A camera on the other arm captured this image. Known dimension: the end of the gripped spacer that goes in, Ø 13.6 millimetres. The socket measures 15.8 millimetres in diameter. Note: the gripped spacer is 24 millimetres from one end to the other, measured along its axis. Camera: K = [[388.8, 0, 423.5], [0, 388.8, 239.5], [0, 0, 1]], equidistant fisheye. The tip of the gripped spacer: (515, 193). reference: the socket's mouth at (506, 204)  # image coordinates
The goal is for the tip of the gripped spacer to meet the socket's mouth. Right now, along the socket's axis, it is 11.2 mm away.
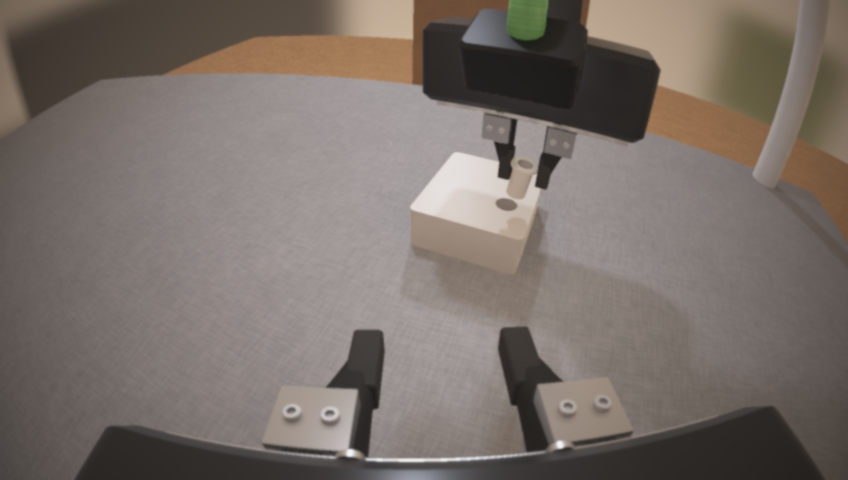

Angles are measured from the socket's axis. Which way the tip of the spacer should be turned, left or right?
It should be turned to the right.
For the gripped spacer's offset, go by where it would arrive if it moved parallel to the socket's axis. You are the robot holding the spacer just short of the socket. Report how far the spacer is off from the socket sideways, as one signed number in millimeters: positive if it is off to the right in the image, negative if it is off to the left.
+4.9 mm
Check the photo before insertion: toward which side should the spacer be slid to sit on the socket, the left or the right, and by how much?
The left, 4.9 mm
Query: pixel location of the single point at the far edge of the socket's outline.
(507, 198)
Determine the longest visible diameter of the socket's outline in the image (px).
22 px
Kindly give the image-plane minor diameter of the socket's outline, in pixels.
12 px
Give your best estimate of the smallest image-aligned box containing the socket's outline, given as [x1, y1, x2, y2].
[495, 198, 517, 211]
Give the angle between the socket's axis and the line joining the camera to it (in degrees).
56°
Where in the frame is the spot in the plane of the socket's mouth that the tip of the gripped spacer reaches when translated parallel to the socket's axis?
(513, 206)
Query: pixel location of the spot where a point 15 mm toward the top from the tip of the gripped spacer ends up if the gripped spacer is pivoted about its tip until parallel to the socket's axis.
(519, 174)
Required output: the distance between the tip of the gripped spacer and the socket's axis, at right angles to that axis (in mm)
5.0 mm
